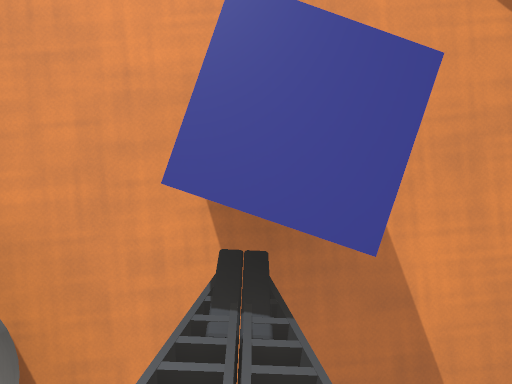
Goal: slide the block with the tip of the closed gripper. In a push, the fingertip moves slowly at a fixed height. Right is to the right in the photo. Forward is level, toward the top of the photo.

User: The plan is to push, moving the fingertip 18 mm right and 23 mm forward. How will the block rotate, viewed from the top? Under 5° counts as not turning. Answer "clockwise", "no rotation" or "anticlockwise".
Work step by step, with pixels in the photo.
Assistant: The push goes from (242, 274) to (297, 201).
In the photo, it goes mostly up.
The center of mass is at (285, 142).
The push's line passes right of the center of mass.
Pushing up, right of the center of mass, turns it counterclockwise.
Answer: anticlockwise

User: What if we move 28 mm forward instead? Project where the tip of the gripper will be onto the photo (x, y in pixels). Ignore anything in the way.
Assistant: (242, 188)

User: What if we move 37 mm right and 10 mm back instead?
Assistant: (356, 306)

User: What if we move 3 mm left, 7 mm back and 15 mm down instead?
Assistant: (235, 284)

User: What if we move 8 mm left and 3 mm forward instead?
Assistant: (216, 264)

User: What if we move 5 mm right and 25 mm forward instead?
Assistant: (259, 196)
